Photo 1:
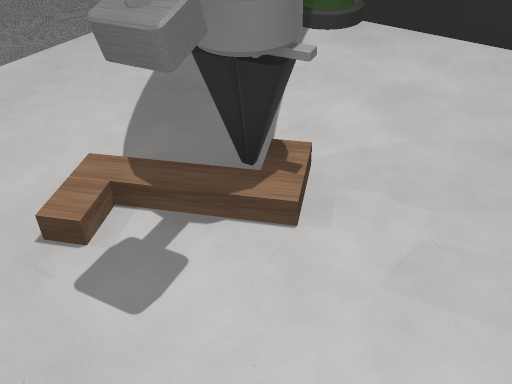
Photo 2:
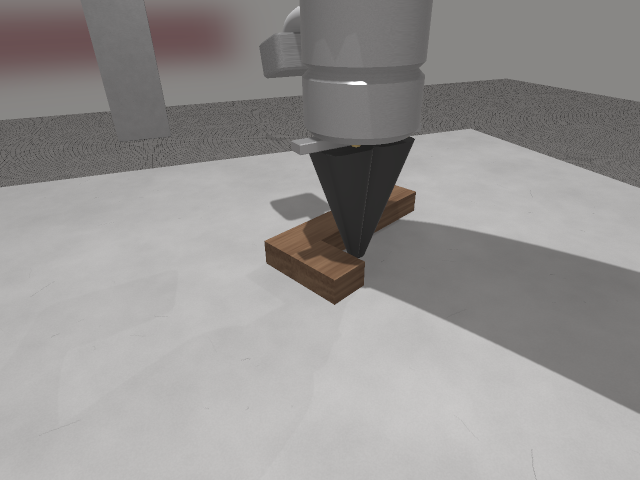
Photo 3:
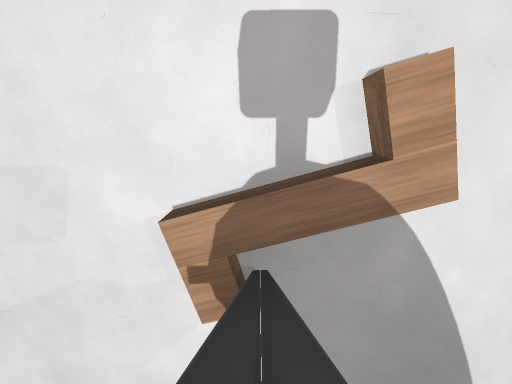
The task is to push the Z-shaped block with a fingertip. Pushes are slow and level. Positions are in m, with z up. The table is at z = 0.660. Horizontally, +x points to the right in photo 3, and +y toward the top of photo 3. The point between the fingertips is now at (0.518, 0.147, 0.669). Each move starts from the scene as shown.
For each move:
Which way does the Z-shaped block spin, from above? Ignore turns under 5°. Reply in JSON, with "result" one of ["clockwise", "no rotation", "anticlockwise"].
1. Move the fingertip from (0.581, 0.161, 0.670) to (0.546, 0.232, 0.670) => {"result": "anticlockwise"}
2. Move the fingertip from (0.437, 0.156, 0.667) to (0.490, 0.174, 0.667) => {"result": "no rotation"}
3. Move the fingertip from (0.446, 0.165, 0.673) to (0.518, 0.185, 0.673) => {"result": "no rotation"}
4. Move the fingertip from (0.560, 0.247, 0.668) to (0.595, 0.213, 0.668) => {"result": "clockwise"}
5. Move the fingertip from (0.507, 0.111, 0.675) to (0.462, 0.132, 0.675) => {"result": "clockwise"}
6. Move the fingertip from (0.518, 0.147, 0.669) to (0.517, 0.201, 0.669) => {"result": "clockwise"}
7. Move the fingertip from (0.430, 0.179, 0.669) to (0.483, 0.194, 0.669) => {"result": "no rotation"}
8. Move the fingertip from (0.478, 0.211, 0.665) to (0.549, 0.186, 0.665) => {"result": "anticlockwise"}
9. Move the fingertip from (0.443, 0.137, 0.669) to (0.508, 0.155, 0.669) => {"result": "anticlockwise"}
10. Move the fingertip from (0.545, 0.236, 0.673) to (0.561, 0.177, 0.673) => {"result": "clockwise"}
